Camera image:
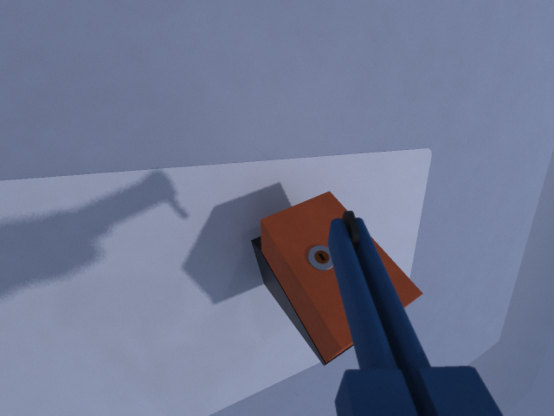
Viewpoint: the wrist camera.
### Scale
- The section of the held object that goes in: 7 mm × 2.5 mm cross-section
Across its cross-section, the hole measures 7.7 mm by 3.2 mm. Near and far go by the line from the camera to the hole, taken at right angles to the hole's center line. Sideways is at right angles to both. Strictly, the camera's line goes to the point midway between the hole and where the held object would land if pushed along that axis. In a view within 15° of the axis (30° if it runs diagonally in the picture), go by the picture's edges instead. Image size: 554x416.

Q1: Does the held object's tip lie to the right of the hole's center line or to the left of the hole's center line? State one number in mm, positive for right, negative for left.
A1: 13
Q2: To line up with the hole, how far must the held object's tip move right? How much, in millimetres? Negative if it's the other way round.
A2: -13
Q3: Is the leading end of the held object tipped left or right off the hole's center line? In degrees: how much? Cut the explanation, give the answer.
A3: 2° right
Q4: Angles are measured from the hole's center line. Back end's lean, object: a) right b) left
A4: b
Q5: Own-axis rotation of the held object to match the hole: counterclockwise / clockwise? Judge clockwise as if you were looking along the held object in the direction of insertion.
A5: counterclockwise
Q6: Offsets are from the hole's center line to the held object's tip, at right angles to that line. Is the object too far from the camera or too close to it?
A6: Too close to the camera, by 24 mm.
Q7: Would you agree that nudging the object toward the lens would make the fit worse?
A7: Yes
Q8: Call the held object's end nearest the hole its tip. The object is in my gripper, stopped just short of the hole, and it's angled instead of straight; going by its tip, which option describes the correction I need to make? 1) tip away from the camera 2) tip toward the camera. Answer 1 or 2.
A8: 2
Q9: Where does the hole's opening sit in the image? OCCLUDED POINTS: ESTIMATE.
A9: (321,257)
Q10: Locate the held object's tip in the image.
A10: (335,268)
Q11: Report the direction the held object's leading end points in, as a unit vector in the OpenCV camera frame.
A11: [0.01, 0.62, 0.79]
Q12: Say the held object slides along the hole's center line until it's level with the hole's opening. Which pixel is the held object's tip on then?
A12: (326,287)
